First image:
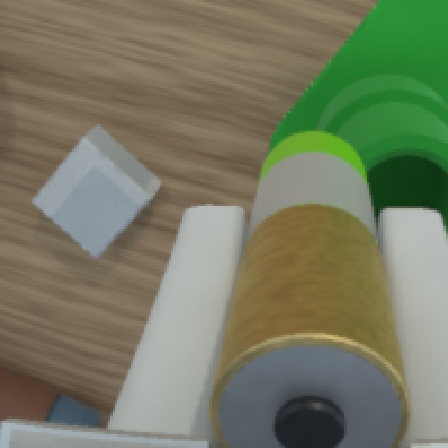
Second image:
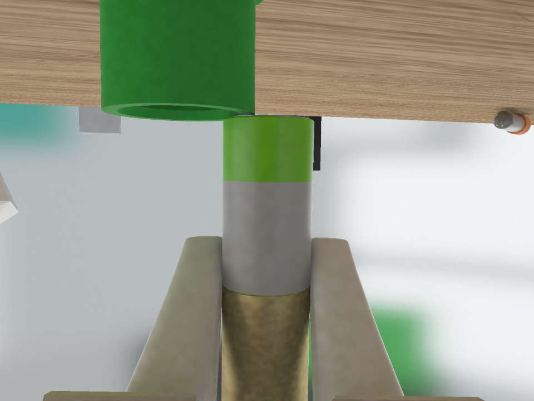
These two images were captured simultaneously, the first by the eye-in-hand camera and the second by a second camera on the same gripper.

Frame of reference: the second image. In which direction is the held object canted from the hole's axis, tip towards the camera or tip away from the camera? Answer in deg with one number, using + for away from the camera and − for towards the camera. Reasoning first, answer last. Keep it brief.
Tip at (268, 119)
30 mm back along its center line: (266, 305)
If it were straight, that would be at (266, 305)
The difference has a component of 0.7 px away from the camera
At about 2.04 px/mm, that's 0.7 / 2.04 = 0.3 mm
Its back end leans asin(0.3 / 30) = 1° that way, so its tip points towards the camera
Final answer: -1
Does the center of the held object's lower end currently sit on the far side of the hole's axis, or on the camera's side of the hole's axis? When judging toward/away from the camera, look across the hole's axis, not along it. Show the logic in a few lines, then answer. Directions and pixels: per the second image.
The second image: tip at (268, 119), hole at (180, 113)
The first image: tip at (313, 181), hole at (406, 210)
Let g be the gap along the axis, d the offset away from the second image's camera, and s the offset to the right in the second image
s ≈ 13.3 mm
In the second image it looks 0.4 mm out along the axis: 0.99 g + 0.11 d - 0.01 s = 0.4
In the first image it looks -7.4 mm out along the axis: 0.4 g - 0.83 d - 0.38 s = -7.4
Solving: g = 0.2 mm, d = 2.9 mm
Final answer: Far side
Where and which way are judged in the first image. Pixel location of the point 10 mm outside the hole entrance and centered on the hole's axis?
(415, 240)
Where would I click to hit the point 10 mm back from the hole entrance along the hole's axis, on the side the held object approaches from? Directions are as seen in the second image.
(180, 181)
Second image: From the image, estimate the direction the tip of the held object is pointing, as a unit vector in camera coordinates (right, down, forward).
[0.01, -1.00, -0.09]
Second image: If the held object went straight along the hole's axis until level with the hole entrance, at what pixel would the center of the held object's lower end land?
(268, 117)
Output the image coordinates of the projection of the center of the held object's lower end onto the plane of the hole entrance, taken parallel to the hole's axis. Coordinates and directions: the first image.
(313, 181)
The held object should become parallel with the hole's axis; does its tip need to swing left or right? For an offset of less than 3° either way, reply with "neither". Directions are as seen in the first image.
neither
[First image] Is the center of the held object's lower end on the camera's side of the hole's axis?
Yes
